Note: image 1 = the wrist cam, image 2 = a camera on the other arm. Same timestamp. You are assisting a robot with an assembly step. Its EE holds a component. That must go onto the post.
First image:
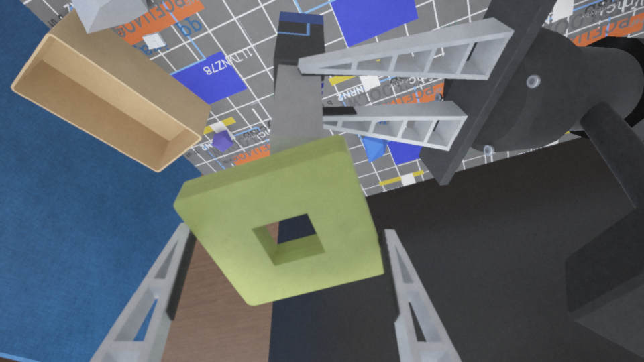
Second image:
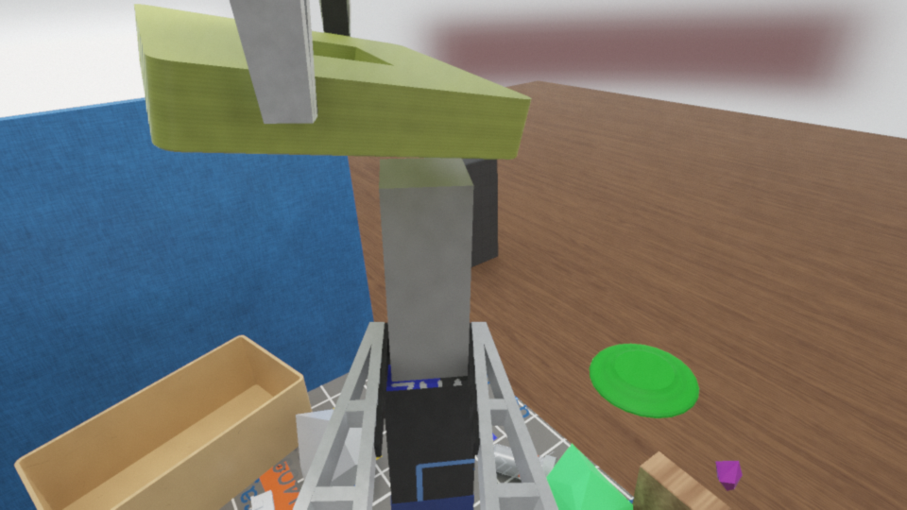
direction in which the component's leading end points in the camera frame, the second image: [-0.19, 0.88, 0.44]
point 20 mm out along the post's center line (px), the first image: (293,207)
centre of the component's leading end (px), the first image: (291,220)
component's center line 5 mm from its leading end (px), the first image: (290,231)
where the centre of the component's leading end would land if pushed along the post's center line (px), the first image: (292,193)
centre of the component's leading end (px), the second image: (319,107)

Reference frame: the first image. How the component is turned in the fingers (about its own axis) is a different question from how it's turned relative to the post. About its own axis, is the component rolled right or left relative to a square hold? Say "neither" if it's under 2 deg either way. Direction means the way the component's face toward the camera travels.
left

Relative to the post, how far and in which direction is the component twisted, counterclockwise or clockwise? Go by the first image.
It's twisted 23° counterclockwise.
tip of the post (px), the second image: (423,171)
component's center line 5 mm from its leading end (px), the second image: (321,75)
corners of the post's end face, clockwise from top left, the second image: (380,159), (461,157), (473,185), (378,188)

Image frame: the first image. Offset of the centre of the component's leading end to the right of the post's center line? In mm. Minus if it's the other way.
-0.6

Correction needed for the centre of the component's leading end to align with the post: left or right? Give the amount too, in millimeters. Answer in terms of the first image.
0.6 mm right
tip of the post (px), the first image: (295,156)

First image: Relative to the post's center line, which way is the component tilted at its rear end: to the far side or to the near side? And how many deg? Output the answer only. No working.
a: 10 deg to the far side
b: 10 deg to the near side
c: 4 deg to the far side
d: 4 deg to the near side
b

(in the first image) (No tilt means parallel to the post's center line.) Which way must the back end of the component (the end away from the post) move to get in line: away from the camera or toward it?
Away from the camera
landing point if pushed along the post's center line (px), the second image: (327,173)
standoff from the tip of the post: 11.1 mm

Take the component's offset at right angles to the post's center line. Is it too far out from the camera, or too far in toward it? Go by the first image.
Too far out from the camera, 16.6 mm.

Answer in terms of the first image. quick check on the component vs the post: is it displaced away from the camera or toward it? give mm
away from the camera, 16.6 mm
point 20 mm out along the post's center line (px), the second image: (421,48)
